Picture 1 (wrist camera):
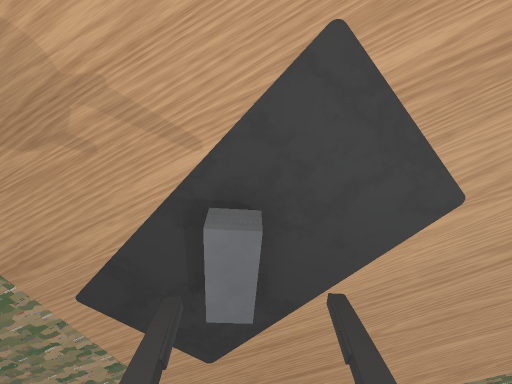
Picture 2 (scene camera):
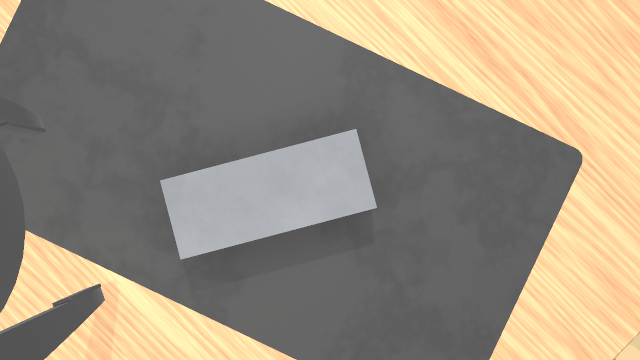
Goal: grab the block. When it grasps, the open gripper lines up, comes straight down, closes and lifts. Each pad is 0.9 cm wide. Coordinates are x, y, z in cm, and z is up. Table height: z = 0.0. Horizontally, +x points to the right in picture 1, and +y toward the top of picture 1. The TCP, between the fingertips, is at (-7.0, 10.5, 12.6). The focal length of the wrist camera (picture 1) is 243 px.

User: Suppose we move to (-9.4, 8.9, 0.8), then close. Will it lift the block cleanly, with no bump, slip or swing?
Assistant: No

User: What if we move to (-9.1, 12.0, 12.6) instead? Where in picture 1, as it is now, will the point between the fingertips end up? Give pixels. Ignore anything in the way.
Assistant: (212, 280)

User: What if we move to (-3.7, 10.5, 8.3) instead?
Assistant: (301, 246)

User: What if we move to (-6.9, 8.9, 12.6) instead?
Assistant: (256, 318)

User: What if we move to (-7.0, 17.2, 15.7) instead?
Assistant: (256, 239)
